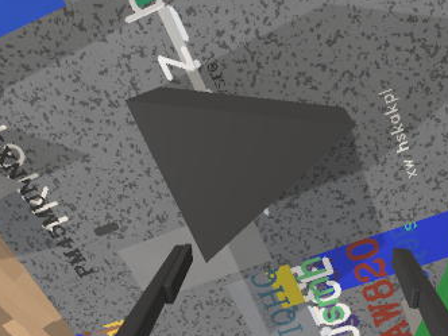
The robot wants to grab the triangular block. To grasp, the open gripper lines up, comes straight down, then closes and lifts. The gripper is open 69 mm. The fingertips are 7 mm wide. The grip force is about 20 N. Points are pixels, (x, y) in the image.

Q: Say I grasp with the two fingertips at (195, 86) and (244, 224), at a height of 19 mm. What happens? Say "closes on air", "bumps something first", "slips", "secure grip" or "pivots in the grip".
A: secure grip
